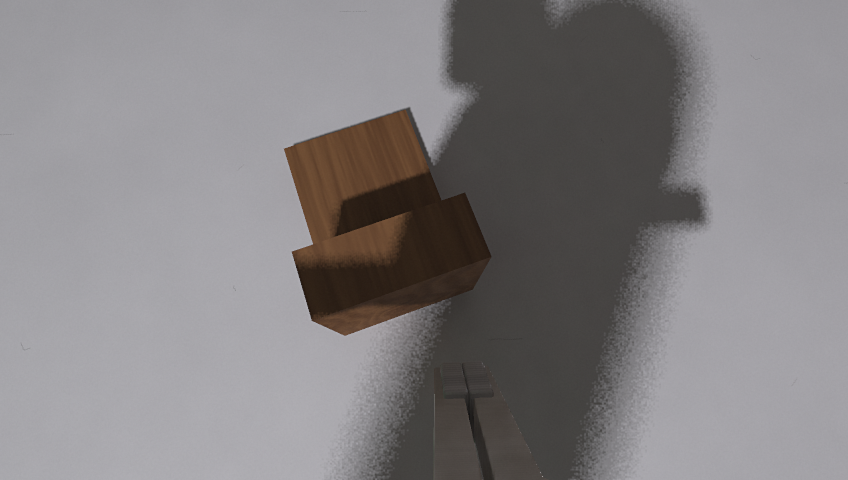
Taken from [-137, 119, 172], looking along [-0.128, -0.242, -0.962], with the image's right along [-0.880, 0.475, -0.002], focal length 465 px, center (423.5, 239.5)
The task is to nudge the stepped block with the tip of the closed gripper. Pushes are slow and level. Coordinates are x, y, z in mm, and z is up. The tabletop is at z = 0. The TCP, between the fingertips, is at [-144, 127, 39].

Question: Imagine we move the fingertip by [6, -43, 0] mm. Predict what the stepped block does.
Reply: It slides, and turns clockwise by about 15° (seen from above).
